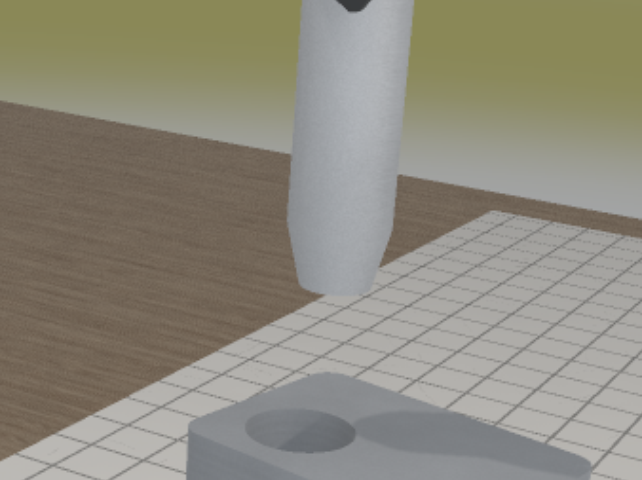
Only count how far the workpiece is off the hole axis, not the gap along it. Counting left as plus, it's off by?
-5.7 mm
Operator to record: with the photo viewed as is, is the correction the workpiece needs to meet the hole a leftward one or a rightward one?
Leftward
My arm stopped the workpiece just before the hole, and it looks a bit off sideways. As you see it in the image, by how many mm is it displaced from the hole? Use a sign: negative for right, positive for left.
-5.7 mm
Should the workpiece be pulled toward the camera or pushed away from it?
pulled
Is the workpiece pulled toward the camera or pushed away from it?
pushed
